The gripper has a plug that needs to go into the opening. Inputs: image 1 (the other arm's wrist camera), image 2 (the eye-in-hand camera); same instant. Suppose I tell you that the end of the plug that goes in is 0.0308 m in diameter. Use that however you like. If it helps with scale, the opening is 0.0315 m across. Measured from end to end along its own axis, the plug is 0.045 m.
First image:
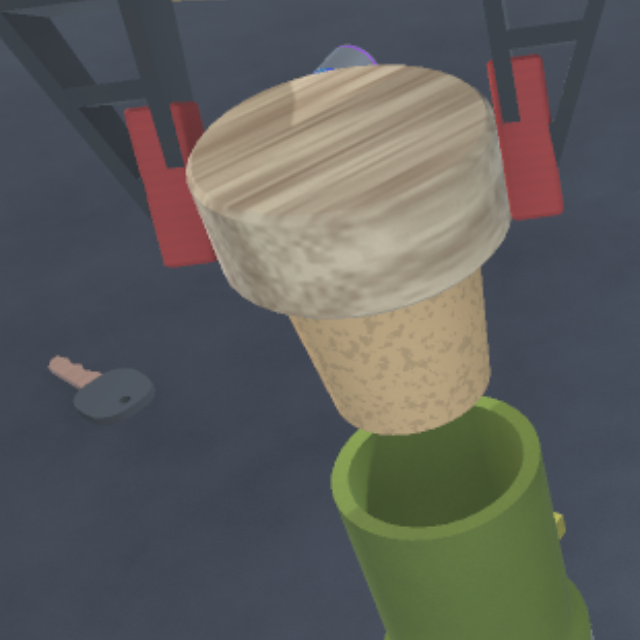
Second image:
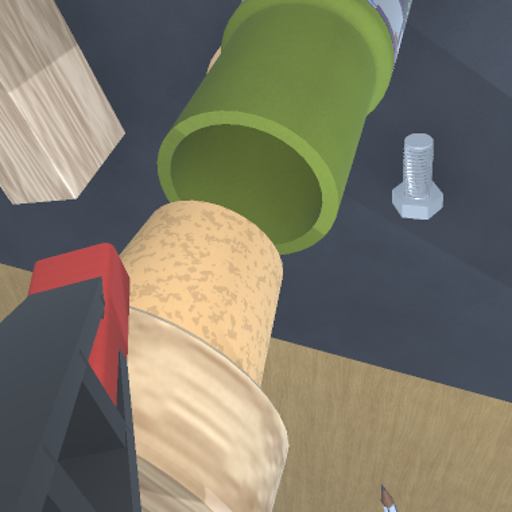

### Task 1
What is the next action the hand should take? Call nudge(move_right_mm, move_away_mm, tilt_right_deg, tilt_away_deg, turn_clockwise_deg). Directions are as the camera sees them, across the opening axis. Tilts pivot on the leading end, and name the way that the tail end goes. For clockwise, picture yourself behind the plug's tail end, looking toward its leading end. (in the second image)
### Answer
nudge(0.0, 0.0, 0, 0, 0)

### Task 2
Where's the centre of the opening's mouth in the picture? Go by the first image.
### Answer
x=436, y=462

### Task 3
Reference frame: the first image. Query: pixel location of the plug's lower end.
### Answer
x=412, y=381

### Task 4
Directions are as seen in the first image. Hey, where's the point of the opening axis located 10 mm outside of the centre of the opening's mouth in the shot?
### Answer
x=423, y=420

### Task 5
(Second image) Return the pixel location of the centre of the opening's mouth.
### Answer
x=242, y=188

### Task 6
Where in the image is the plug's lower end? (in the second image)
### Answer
x=211, y=255

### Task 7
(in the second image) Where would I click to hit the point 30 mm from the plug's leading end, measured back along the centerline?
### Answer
x=143, y=399

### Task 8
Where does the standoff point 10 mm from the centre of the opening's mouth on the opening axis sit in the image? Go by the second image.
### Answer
x=226, y=222

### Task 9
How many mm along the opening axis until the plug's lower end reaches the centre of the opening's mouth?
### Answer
19 mm

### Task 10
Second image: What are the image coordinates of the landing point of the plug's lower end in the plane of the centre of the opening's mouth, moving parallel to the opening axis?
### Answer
x=242, y=188

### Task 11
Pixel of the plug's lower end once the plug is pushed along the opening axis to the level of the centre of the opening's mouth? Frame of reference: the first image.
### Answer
x=436, y=462
